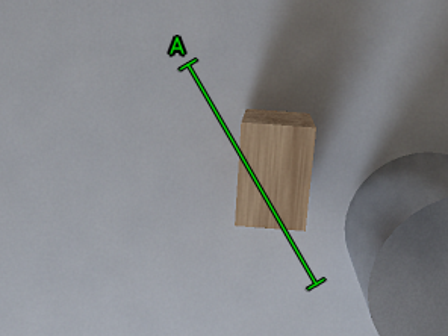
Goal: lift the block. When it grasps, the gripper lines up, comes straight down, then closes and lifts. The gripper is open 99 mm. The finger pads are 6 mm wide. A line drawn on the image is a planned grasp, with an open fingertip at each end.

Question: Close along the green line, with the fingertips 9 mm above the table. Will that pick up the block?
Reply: No.
